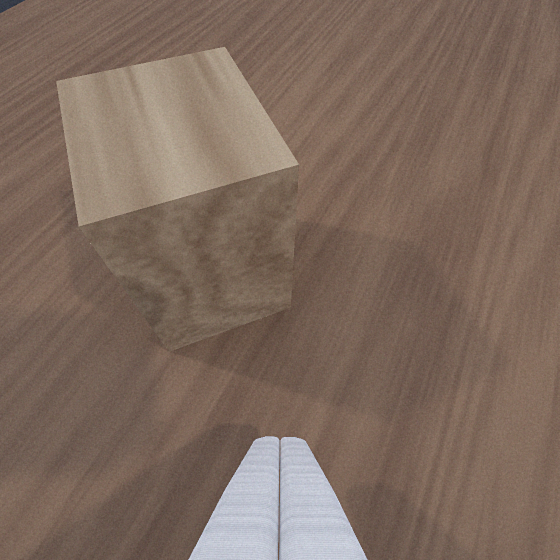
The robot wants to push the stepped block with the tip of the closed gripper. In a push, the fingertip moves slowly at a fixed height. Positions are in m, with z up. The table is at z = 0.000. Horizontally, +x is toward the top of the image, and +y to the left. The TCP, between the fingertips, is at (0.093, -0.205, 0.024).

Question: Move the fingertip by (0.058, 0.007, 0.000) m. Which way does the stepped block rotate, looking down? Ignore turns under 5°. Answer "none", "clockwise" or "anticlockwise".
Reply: anticlockwise

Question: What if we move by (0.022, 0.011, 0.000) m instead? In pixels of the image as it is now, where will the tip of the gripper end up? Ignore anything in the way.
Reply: (240, 360)
